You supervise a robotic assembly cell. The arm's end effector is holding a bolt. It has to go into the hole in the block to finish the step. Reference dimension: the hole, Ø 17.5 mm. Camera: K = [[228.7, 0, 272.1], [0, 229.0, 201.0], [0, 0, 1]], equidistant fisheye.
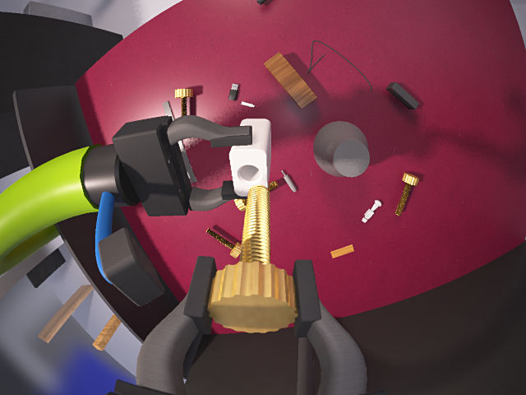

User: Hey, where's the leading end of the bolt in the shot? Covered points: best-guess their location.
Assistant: [258, 193]

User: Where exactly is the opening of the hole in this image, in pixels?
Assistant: [249, 174]

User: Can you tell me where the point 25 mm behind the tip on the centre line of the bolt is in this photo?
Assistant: [257, 214]

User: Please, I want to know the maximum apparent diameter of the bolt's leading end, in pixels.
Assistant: 20 px

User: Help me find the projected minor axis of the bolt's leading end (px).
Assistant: 17 px

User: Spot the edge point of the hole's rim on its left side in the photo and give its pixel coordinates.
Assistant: [239, 173]

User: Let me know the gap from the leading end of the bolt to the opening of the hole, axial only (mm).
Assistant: 25.6 mm

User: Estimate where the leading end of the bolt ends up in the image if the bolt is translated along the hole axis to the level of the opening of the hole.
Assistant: [261, 171]

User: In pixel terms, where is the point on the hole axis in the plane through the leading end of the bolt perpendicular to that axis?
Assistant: [245, 196]

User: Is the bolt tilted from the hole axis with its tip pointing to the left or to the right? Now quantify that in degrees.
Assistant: left, 2°

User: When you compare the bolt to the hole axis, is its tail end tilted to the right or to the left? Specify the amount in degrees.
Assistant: right, 2°

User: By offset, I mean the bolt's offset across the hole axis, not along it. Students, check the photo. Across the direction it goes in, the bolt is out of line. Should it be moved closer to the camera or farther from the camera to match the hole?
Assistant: Farther

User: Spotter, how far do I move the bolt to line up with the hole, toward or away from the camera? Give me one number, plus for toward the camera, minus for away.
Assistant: -5.4 mm

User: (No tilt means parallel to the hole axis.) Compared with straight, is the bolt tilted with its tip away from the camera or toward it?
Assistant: It's tilted with its tip away from the camera.

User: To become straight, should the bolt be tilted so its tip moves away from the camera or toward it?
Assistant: It should be tilted so its tip moves toward the camera.

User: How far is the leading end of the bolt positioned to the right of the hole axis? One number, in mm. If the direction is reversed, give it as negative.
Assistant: 9.3

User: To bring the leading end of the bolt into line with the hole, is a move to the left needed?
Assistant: yes
